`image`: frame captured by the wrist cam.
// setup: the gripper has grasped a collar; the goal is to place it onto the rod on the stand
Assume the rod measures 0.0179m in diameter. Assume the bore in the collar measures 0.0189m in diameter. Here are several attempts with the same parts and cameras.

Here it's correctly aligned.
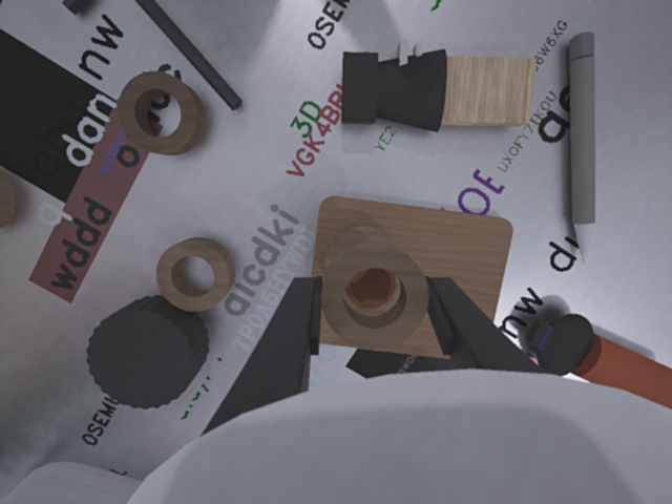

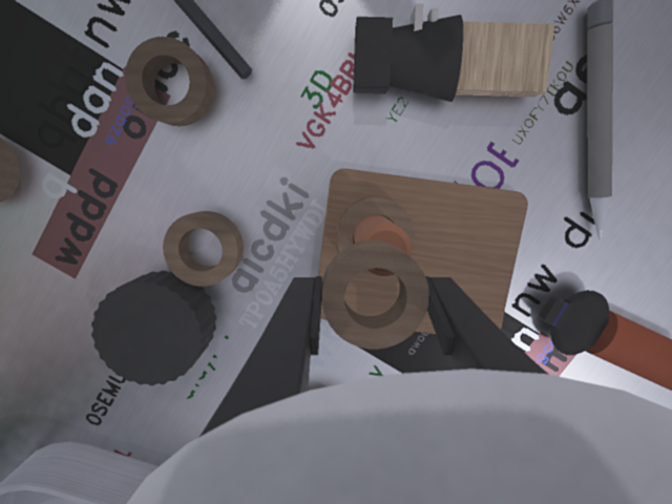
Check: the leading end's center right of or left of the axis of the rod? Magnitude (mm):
5 mm left
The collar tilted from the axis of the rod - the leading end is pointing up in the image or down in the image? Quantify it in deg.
0°
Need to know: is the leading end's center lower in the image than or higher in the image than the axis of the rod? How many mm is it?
12 mm lower
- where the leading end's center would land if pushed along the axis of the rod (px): (370, 286)
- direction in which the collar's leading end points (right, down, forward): [-0.05, -0.18, 0.98]

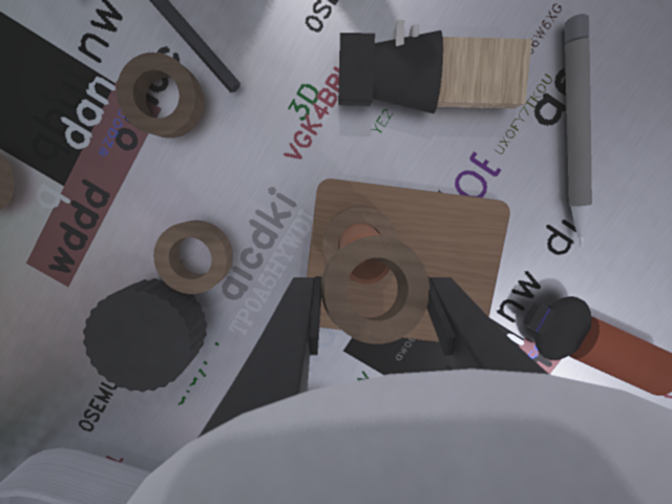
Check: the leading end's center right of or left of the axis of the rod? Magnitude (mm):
0 mm
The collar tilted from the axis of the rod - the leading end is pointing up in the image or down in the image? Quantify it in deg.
14° down
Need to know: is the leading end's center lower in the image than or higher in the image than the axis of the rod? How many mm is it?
8 mm lower
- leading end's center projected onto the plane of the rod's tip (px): (368, 283)
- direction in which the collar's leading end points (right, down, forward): [-0.14, 0.07, 0.99]

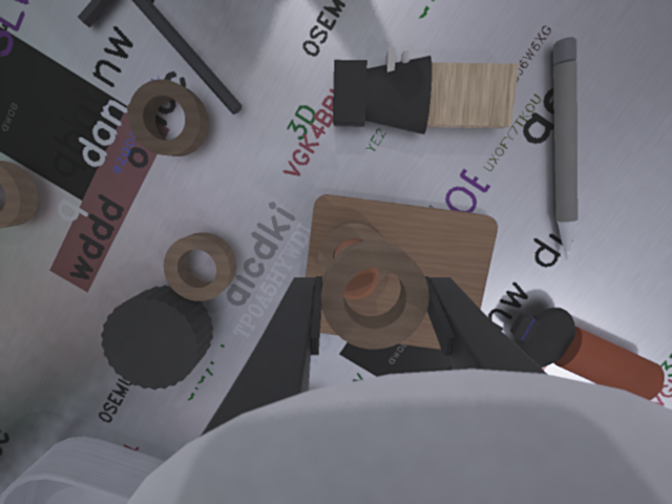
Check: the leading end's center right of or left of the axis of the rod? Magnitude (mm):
5 mm right
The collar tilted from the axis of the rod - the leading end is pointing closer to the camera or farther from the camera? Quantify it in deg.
1° farther
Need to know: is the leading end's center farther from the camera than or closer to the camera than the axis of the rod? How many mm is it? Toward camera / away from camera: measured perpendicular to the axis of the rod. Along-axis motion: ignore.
0 mm
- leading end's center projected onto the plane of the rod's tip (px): (369, 276)
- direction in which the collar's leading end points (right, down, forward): [0.00, -0.18, 0.98]

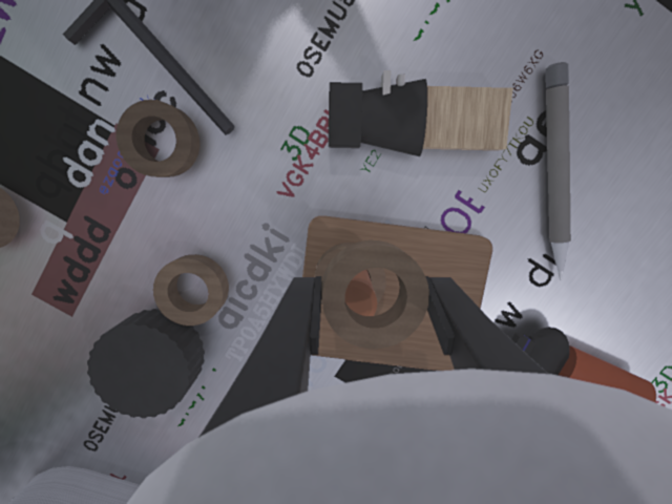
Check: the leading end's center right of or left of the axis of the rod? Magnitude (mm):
7 mm right
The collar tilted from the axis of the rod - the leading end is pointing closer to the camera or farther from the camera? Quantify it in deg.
0°
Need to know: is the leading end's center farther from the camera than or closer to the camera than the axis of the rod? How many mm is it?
8 mm closer
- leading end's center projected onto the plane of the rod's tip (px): (367, 279)
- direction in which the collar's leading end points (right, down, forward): [-0.06, -0.17, 0.98]
